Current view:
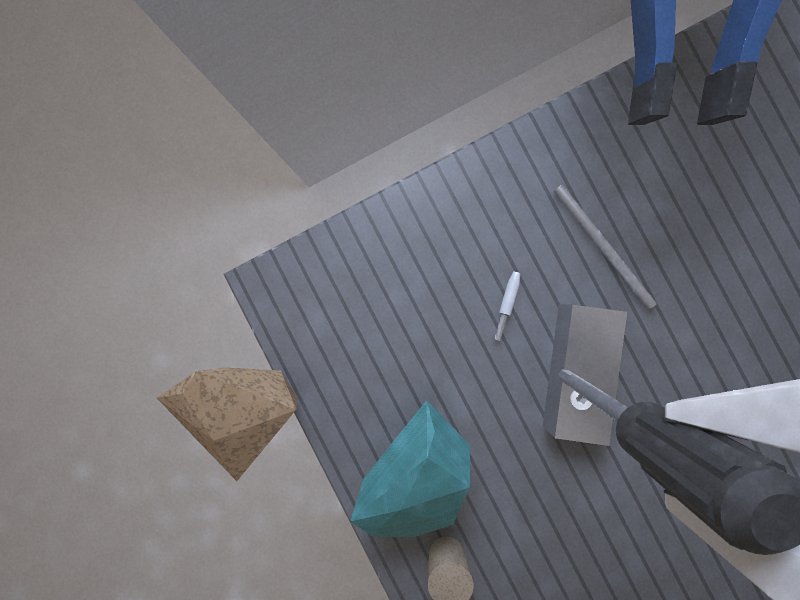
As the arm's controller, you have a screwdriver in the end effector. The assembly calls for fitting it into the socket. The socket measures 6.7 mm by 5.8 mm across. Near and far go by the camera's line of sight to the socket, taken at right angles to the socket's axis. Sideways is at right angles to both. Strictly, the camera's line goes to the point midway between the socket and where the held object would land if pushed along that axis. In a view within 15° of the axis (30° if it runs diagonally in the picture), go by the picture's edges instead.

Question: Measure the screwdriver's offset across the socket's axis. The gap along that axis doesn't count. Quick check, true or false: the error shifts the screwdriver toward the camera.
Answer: True

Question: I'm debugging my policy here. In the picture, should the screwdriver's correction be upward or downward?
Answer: Downward

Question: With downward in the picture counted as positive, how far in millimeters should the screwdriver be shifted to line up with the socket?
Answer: +6.4 mm

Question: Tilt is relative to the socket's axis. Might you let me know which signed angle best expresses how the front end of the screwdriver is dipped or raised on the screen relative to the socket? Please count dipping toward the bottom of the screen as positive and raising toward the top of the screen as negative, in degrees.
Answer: -3°

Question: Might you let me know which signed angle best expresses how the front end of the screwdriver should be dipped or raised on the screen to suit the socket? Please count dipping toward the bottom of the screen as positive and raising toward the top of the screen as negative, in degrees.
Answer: +3°

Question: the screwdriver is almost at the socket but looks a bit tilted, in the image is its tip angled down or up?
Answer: its tip is angled up.
